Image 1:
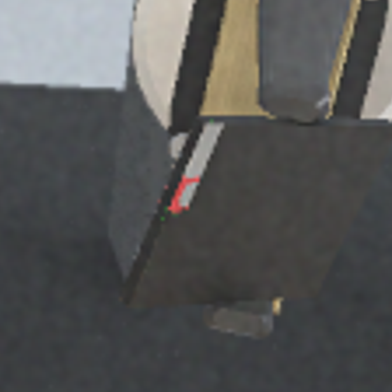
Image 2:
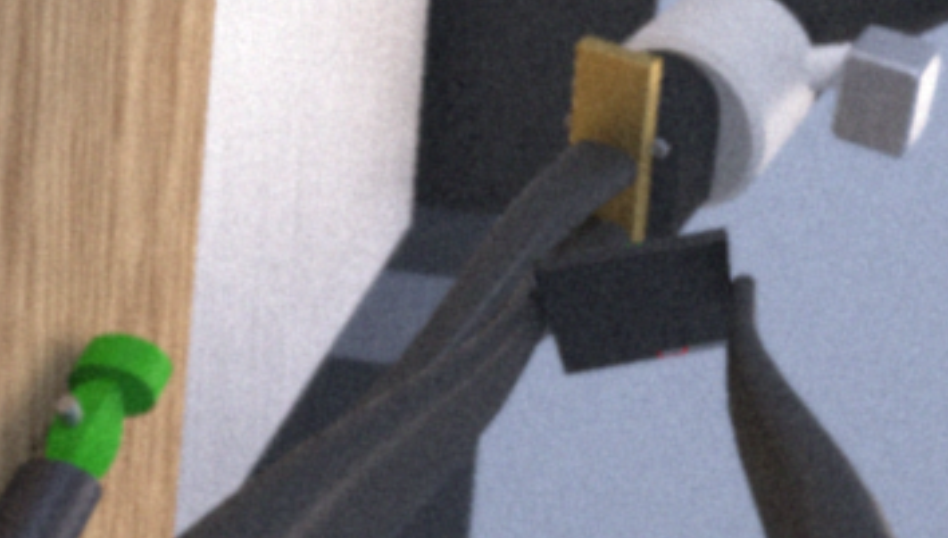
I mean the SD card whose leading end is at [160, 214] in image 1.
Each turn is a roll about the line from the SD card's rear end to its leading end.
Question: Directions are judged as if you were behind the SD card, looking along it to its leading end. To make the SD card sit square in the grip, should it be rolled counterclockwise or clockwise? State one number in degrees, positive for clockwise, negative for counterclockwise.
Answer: 11
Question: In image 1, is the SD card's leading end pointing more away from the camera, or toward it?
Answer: toward
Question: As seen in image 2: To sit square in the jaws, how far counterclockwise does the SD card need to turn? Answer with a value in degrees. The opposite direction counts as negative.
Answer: -11
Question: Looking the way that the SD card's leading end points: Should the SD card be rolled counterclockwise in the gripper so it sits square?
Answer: no
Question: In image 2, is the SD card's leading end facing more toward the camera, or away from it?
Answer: away
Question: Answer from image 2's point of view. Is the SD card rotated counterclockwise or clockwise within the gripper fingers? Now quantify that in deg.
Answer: 11 degrees counterclockwise
